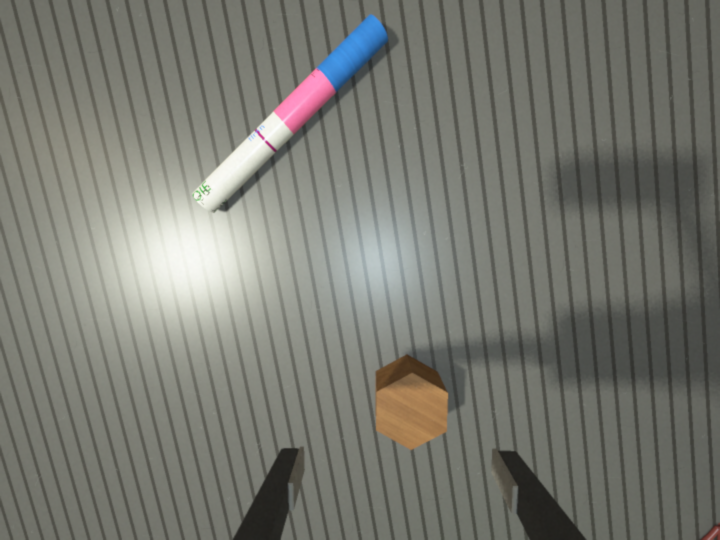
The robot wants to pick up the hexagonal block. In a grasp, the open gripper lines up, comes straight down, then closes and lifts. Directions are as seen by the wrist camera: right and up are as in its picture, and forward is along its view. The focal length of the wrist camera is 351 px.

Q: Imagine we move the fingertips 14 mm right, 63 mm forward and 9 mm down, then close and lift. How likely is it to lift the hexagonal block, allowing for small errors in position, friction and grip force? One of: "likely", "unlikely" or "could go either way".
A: unlikely

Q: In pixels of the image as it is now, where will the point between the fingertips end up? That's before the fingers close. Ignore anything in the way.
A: [410, 414]

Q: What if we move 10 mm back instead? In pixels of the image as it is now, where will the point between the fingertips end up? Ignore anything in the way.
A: [400, 474]

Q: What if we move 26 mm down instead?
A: [397, 526]

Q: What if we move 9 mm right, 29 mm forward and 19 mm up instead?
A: [409, 383]

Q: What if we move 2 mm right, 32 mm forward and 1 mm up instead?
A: [393, 419]

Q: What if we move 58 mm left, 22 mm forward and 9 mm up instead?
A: [261, 410]

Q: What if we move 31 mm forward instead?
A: [390, 423]

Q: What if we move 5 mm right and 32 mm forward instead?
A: [401, 422]
